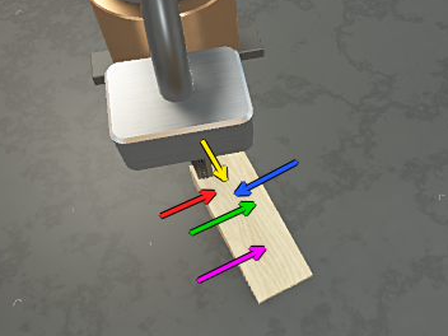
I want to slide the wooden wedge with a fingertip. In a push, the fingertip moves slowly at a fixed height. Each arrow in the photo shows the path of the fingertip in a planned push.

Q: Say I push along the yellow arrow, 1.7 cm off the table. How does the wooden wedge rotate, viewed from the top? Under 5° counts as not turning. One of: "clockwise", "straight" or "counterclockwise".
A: straight
